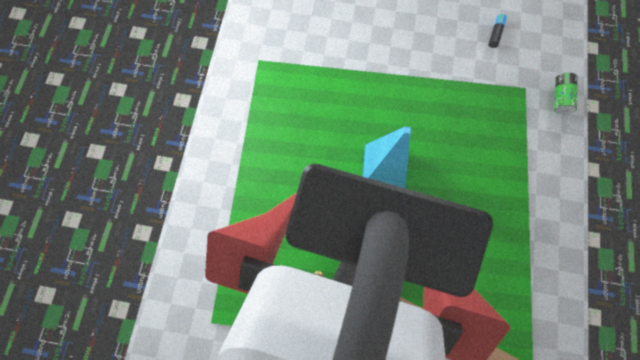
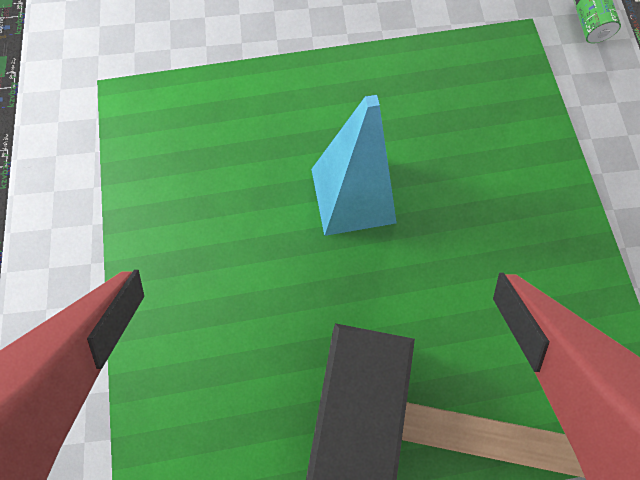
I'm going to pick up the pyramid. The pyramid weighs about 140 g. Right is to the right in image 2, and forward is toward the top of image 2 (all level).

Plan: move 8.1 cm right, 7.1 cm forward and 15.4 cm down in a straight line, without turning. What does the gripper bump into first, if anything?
Nothing
